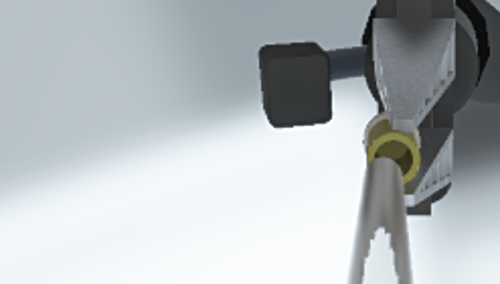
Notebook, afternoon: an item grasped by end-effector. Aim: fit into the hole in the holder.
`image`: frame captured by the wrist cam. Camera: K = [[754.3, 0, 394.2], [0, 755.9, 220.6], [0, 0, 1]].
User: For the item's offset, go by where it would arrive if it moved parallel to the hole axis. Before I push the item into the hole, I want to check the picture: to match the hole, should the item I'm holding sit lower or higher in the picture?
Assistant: lower

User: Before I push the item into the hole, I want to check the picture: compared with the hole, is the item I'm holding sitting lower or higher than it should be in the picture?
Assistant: higher

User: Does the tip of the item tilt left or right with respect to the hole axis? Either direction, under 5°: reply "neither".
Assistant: neither

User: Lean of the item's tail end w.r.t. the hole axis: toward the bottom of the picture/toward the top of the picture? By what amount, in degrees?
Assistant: 1° up

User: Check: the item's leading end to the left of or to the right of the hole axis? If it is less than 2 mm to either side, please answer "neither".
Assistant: left

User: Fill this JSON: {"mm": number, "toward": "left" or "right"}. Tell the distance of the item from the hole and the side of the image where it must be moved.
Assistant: {"mm": 3, "toward": "right"}

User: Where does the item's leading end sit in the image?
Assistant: (382, 176)

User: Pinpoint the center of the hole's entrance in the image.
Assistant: (393, 159)

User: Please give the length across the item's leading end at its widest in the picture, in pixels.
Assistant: 39

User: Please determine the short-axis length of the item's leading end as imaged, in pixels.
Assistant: 38

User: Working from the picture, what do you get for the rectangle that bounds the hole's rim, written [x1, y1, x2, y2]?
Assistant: [373, 140, 412, 178]

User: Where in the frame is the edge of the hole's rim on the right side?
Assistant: (412, 159)

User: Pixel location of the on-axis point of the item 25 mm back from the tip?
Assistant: (382, 197)

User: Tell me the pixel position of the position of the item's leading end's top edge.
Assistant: (382, 157)

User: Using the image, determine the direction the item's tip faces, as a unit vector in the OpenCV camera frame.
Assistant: [-0.01, -0.24, 0.97]

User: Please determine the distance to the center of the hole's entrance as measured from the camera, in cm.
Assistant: 22.2 cm

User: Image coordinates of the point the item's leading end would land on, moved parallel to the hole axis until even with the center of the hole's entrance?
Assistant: (382, 155)

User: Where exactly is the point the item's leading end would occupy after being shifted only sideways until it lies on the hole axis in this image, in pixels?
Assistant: (395, 181)
